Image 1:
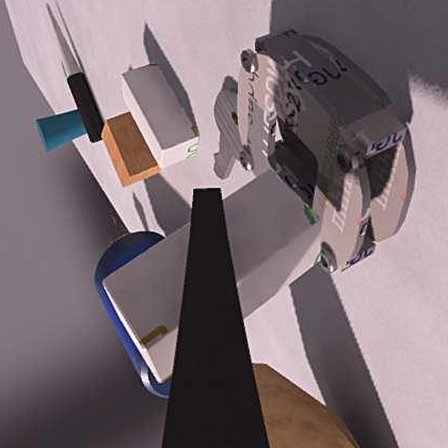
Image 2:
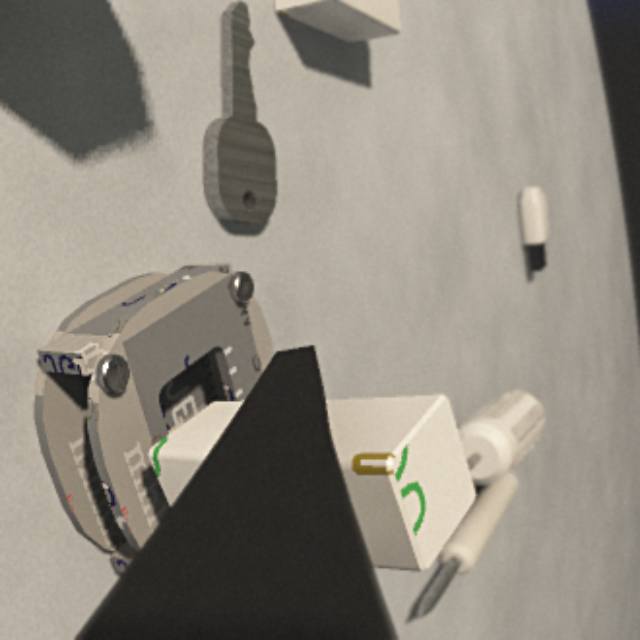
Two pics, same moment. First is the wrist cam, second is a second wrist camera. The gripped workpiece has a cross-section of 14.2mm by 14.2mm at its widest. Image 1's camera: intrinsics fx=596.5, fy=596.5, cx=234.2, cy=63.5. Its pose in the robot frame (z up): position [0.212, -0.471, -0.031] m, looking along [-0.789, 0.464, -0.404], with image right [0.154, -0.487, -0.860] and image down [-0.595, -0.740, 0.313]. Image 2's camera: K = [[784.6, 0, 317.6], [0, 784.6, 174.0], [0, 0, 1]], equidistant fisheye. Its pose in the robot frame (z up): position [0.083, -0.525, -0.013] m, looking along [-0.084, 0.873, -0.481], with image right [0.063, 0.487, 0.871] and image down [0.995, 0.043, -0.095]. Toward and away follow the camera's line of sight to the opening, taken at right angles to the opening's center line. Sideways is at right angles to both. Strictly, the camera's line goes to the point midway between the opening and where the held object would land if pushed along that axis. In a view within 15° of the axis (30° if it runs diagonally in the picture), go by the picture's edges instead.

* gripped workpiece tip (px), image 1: [295, 213]
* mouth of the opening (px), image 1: [290, 160]
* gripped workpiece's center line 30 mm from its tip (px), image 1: [155, 314]
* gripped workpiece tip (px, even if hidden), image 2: [200, 470]
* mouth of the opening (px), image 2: [204, 415]
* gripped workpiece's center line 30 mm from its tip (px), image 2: [399, 481]
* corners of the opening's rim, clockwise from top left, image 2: [155, 390], [221, 341], [246, 435], [187, 491]
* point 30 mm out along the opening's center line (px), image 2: [394, 429]
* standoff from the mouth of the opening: 7.3 mm
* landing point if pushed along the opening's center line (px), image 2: [157, 464]
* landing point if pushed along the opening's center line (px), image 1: [327, 197]

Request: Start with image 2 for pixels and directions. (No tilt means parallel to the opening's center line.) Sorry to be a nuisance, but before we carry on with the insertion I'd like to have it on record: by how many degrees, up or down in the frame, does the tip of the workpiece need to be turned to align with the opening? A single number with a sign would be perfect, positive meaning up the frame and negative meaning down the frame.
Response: +3°

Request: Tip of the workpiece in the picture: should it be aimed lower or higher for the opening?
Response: higher

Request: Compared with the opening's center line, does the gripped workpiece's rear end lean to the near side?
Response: yes

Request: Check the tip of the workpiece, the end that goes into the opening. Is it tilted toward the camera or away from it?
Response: Away from it

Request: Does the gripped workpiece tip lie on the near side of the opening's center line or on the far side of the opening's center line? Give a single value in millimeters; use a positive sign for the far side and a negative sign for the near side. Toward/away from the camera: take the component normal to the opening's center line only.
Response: -9.2

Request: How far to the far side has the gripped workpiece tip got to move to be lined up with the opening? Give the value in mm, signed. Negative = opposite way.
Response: 9.2

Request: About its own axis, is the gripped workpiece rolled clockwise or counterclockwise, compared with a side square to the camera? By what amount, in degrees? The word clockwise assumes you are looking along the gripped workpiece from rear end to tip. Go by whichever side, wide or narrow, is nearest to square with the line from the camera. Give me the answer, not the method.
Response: counterclockwise, 35 degrees

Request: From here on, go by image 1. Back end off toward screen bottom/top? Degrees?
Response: Toward screen bottom, 8°

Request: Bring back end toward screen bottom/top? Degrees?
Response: Toward screen top, 8°
